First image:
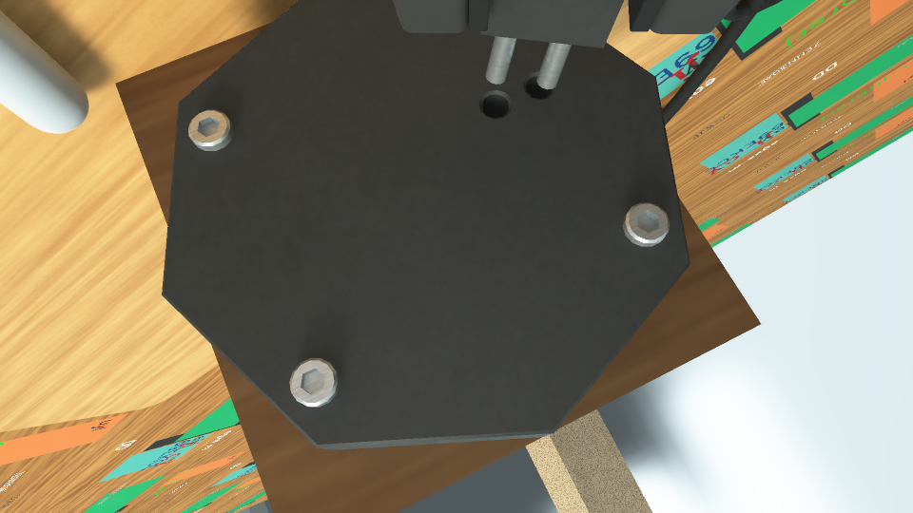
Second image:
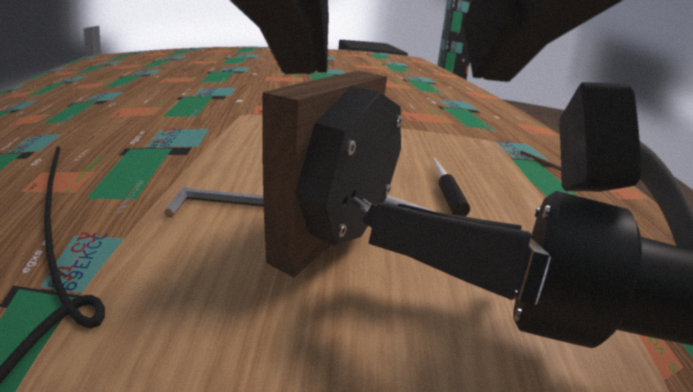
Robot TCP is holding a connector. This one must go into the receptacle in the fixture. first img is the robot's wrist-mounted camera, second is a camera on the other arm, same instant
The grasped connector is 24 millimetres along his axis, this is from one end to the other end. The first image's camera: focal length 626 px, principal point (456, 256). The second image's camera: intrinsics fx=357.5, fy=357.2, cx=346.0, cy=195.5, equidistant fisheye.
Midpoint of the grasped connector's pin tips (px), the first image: (521, 79)
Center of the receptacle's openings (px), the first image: (517, 94)
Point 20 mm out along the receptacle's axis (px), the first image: (532, 9)
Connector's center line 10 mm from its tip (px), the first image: (537, 25)
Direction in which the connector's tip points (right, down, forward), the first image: [-0.14, 0.50, 0.85]
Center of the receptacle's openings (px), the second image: (349, 198)
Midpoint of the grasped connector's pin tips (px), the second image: (358, 200)
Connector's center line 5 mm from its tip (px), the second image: (366, 206)
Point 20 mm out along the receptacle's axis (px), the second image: (387, 212)
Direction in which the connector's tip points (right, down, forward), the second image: [-0.70, -0.51, 0.50]
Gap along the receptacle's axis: 5 mm
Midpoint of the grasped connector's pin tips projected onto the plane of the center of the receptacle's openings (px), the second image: (349, 197)
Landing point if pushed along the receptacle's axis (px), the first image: (518, 96)
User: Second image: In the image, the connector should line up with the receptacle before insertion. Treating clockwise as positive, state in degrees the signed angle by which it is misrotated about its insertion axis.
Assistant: +26°
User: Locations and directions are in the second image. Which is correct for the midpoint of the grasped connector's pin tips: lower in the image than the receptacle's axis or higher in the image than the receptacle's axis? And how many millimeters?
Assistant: 0 mm
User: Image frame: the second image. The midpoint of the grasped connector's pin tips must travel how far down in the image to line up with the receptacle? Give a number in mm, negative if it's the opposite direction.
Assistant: 0
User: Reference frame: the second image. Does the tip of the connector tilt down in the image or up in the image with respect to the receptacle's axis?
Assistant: Up
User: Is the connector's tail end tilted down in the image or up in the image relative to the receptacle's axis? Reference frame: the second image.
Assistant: Down
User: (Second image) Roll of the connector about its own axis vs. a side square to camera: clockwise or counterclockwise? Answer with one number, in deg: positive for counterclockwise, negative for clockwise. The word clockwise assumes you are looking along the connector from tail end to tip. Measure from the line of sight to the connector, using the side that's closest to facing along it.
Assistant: 13
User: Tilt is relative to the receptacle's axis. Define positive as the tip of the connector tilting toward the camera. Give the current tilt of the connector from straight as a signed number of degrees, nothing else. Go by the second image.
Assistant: -7
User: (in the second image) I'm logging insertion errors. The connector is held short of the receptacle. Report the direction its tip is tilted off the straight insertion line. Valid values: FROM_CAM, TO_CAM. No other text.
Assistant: FROM_CAM
